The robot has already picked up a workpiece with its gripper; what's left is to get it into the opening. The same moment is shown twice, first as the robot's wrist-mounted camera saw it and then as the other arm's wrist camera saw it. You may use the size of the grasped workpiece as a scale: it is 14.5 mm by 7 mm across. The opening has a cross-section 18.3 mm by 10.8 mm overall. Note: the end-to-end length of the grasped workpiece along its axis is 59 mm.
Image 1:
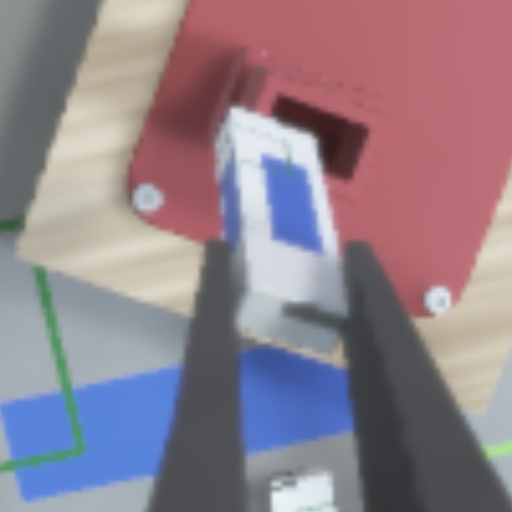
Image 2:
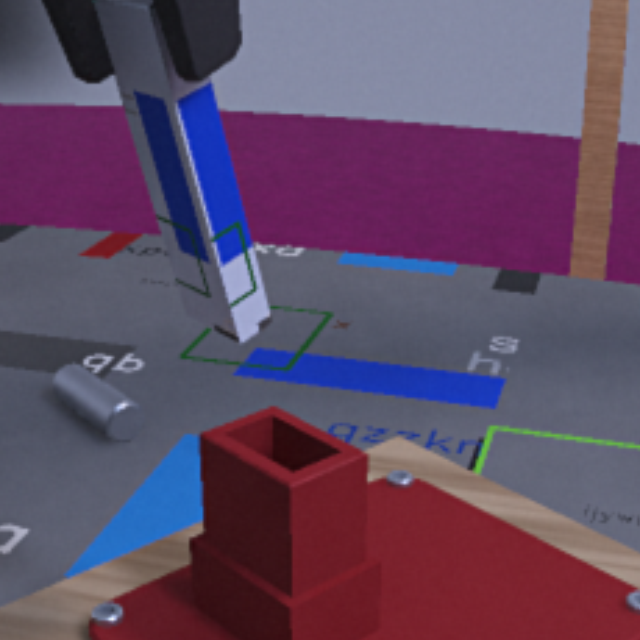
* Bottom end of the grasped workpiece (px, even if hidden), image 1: (264, 137)
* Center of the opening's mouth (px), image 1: (314, 138)
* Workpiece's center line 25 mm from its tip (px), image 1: (274, 205)
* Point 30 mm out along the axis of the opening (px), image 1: (342, 160)
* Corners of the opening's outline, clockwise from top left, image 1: (277, 92), (371, 127), (350, 183), (256, 149)
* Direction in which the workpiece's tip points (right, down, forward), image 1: [0.00, -0.46, 0.89]
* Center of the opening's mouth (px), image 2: (281, 442)
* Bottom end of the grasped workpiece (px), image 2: (229, 320)
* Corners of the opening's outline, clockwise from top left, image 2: (223, 433), (272, 414), (342, 451), (292, 472)
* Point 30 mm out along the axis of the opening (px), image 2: (280, 272)
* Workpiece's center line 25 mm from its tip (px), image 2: (193, 192)
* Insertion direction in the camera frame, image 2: [-0.02, 0.89, 0.45]
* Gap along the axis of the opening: 18.9 mm
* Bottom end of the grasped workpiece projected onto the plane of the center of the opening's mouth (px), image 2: (232, 422)
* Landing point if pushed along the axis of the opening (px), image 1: (251, 125)

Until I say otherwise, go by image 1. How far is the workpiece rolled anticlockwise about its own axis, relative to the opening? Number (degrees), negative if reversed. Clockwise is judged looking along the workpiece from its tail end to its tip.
+1

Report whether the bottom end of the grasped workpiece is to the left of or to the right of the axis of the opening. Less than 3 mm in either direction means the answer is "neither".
Left

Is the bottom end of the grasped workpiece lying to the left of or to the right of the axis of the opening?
Left

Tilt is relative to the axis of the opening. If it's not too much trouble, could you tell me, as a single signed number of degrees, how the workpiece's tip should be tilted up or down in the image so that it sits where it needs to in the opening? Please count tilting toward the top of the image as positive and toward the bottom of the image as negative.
-18°

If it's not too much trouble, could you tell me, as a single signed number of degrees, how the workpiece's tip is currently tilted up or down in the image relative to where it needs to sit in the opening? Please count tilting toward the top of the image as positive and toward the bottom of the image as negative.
+18°

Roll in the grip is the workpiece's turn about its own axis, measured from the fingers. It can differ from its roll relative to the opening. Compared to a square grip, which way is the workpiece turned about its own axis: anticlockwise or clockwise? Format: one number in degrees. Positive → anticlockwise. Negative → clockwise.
-19

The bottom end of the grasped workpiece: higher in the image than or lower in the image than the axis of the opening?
Higher
